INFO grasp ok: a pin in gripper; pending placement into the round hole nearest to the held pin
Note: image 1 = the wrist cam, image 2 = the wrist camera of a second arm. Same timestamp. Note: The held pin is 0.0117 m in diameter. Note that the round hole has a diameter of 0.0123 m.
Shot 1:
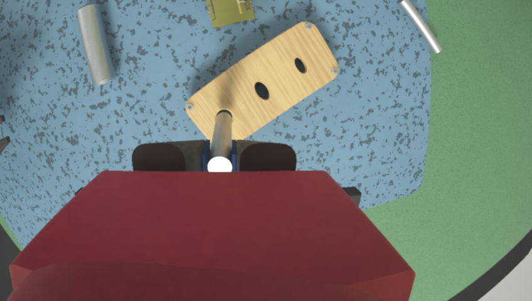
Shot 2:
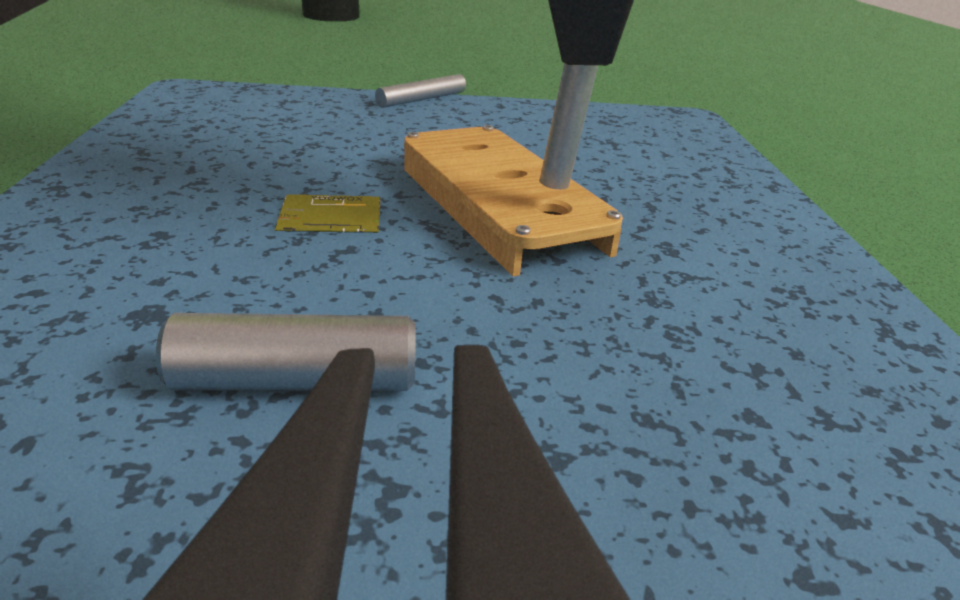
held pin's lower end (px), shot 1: (223, 119)
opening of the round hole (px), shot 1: (224, 117)
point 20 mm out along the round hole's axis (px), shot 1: (223, 125)
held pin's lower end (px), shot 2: (554, 183)
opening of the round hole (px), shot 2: (553, 206)
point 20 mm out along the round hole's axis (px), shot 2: (559, 158)
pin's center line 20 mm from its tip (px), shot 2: (565, 133)
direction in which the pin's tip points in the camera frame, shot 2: [-0.15, 0.83, 0.54]
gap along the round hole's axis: 9.7 mm
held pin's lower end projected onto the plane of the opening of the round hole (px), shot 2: (551, 206)
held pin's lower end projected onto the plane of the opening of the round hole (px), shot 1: (224, 116)
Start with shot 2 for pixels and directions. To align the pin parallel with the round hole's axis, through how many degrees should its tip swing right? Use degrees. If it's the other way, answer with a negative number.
+5
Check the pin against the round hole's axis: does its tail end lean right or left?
right
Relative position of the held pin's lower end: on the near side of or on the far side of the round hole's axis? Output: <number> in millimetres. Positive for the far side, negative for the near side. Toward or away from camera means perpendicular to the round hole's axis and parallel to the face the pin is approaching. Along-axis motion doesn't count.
+0.1
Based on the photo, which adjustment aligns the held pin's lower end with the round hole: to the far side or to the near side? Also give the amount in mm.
0.1 mm to the near side
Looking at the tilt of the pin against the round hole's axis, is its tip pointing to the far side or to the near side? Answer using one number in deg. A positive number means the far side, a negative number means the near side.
0
